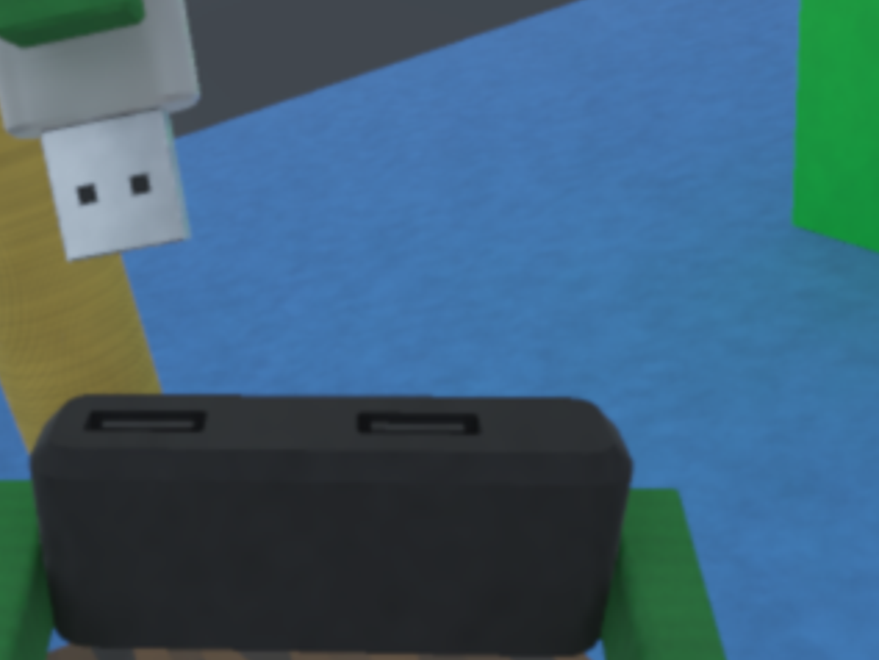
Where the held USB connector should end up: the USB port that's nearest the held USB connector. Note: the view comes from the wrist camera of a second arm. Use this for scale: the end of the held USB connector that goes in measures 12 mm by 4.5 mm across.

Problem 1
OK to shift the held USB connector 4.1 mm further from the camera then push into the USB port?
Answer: Not yet. That move goes the wrong way. Tilt the held USB connector's rear end 7° to the right and 17° nearer to the camera, pivoting on its tip. Shift the held USB connector 4.1 mm nearer to the camera. Then push it straight in.
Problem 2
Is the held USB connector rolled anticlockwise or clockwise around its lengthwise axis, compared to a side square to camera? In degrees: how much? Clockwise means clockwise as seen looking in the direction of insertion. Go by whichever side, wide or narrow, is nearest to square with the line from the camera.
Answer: 11° clockwise
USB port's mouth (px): (145, 420)
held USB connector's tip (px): (130, 250)
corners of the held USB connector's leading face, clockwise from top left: (67, 262), (185, 240), (192, 239), (77, 260)
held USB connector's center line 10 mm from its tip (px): (108, 142)
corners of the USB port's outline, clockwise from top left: (90, 409), (208, 410), (203, 432), (81, 431)
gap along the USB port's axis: 16.5 mm
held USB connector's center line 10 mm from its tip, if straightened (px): (121, 143)
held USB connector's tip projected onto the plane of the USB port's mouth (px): (143, 405)
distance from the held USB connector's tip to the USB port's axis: 4.1 mm
